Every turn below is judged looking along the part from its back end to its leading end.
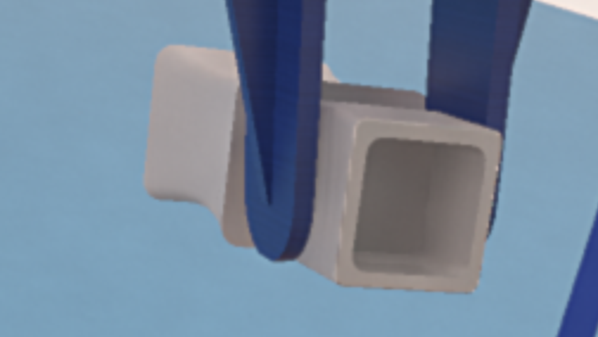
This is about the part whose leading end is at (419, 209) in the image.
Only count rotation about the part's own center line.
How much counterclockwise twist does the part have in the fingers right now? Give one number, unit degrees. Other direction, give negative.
5

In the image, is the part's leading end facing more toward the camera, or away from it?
Toward

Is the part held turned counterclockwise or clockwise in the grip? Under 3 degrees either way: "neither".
Counterclockwise
